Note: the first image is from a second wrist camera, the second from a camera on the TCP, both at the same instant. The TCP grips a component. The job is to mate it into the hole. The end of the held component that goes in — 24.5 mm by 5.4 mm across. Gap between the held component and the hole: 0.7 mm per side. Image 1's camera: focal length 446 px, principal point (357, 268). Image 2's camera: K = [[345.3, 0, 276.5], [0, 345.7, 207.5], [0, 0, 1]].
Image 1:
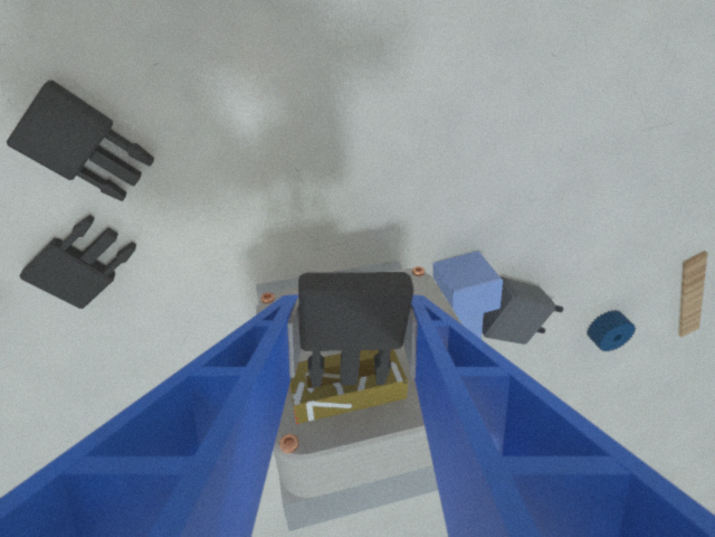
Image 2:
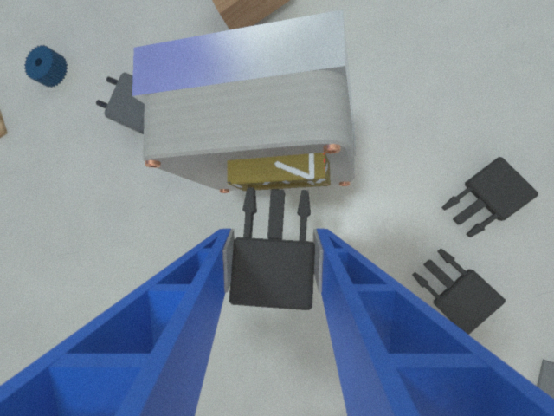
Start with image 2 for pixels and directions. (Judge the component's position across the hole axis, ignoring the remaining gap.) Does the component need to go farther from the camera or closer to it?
Farther from the camera, by 4.8 mm.
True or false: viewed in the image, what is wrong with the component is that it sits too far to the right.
False
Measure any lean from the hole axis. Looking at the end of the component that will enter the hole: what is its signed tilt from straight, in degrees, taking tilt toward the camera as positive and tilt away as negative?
-4°
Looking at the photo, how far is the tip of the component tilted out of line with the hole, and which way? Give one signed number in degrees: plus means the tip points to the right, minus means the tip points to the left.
5°
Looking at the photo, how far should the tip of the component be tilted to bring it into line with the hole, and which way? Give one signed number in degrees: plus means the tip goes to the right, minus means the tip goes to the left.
-5°
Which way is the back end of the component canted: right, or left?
It's canted left.
